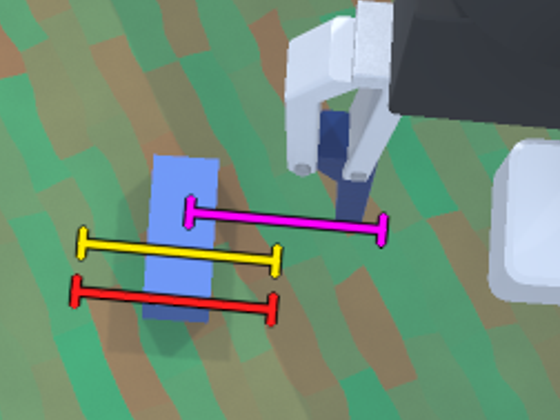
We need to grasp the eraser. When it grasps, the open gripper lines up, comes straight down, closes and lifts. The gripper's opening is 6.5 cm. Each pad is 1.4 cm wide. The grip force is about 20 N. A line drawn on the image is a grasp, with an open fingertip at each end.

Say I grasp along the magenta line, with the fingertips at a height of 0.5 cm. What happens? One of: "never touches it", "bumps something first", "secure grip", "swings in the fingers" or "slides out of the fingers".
bumps something first
